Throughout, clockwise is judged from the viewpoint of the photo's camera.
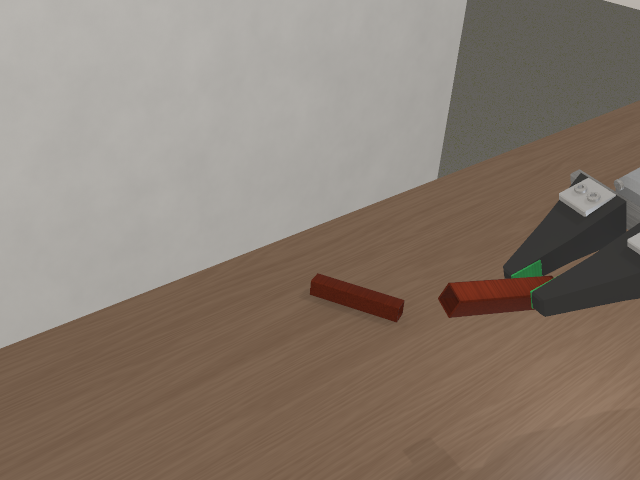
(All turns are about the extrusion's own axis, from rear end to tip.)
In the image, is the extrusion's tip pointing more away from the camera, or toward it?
toward
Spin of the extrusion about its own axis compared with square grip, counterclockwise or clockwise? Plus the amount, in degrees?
clockwise, 18°
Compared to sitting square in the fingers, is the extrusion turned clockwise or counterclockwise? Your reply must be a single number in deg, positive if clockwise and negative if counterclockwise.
18
